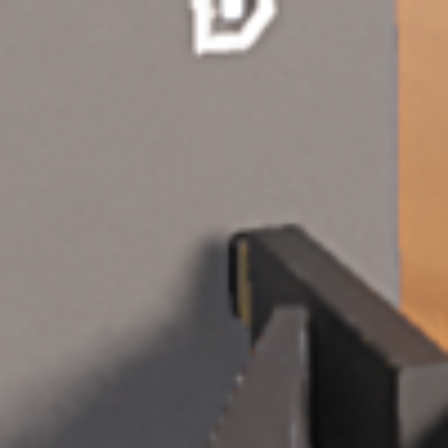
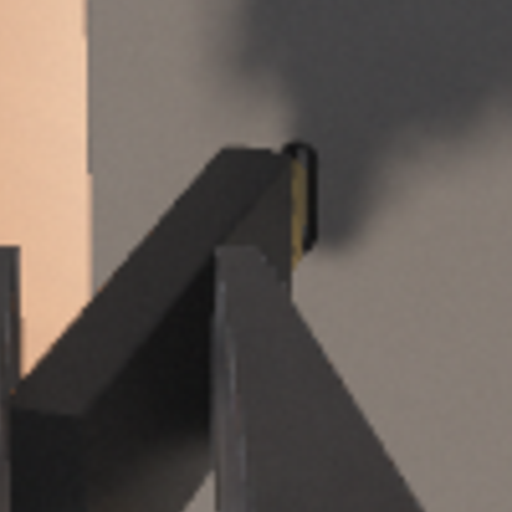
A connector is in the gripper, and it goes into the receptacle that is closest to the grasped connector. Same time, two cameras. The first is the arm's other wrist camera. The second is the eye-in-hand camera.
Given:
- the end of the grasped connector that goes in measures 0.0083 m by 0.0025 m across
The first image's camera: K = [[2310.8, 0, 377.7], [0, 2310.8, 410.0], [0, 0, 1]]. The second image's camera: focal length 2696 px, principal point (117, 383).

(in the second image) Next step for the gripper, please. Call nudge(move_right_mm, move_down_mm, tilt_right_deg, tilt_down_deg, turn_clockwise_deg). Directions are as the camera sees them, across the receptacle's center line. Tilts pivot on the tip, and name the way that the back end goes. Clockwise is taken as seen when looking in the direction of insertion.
nudge(0.1, 0.0, 0, 0, 0)
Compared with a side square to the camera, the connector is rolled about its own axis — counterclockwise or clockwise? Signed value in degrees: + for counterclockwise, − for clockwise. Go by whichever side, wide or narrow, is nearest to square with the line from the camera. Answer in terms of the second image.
33.1
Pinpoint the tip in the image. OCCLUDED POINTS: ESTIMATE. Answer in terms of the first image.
(251, 283)
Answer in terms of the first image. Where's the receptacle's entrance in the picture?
(243, 275)
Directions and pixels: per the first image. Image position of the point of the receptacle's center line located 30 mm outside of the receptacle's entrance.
(345, 375)
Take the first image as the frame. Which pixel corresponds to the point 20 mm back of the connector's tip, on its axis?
(318, 348)
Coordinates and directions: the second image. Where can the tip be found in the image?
(287, 211)
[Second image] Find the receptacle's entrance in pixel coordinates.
(298, 198)
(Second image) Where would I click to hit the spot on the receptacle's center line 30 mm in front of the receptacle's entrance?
(162, 378)
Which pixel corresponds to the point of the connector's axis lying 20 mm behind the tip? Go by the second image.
(198, 329)
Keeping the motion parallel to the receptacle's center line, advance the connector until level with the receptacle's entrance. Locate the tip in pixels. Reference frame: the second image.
(297, 197)
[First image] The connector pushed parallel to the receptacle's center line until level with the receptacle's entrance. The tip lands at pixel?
(244, 275)
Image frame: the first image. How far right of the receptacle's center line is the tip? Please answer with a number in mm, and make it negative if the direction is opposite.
0.1
